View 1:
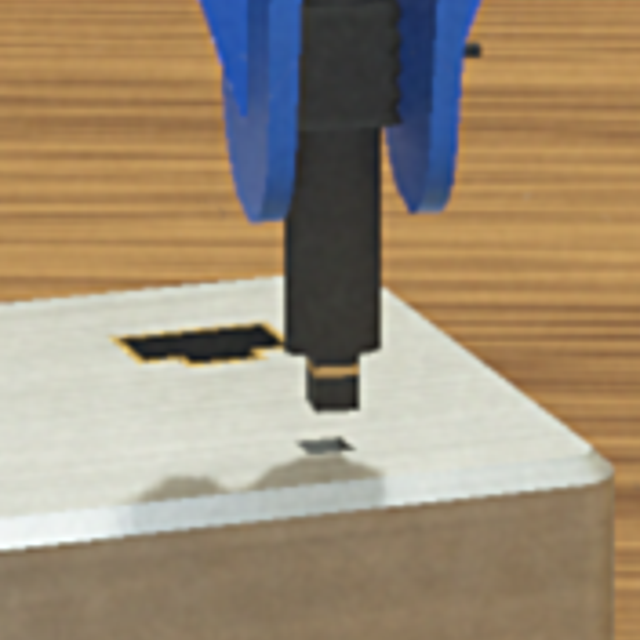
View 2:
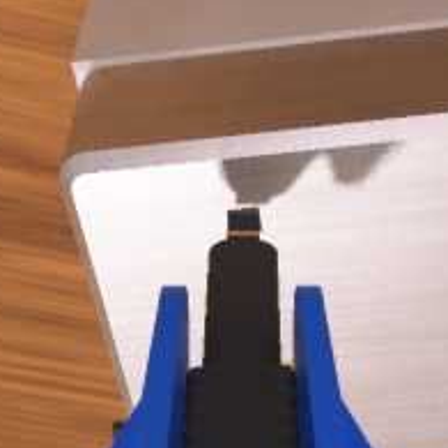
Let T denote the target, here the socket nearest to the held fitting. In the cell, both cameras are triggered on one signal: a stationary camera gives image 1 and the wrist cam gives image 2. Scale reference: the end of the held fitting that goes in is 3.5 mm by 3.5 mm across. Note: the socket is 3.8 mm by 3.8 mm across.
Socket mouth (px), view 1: (324, 446)
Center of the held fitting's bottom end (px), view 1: (333, 406)
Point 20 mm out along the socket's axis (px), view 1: (321, 189)
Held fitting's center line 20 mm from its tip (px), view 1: (332, 147)
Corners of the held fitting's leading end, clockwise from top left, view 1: (305, 401), (351, 398), (360, 411), (314, 414)
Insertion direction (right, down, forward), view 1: [0.00, 0.94, 0.35]
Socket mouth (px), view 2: (244, 220)
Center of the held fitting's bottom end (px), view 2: (243, 225)
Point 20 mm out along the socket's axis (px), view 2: (244, 356)
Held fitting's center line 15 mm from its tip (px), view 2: (242, 328)
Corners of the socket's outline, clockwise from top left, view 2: (226, 210), (258, 206), (262, 231), (230, 234)
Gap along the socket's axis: 3.9 mm
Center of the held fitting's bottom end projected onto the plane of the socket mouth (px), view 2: (243, 202)
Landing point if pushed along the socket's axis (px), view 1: (333, 456)

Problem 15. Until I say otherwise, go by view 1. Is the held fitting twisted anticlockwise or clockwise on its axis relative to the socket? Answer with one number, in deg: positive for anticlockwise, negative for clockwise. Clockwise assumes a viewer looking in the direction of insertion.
-8

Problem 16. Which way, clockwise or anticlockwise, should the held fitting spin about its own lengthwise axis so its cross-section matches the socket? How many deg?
8° anticlockwise

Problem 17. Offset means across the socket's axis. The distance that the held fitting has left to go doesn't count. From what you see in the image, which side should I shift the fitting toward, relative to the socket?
The left

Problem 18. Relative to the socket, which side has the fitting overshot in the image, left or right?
Right

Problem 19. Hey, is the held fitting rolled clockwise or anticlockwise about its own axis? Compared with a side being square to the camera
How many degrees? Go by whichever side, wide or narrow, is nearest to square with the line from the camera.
Hard to tell from this view: somewhere between 17° clockwise and 20° anticlockwise. A closer look or another angle would help.

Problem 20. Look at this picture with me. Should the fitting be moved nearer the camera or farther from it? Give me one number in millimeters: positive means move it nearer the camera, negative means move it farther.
-2.6 mm

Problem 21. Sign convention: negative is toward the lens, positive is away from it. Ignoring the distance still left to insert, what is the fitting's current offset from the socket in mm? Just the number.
-2.6

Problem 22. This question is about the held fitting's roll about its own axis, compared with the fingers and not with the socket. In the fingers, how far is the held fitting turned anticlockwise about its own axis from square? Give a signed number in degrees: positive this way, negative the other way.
0

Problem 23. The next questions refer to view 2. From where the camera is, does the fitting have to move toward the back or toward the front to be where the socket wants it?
back
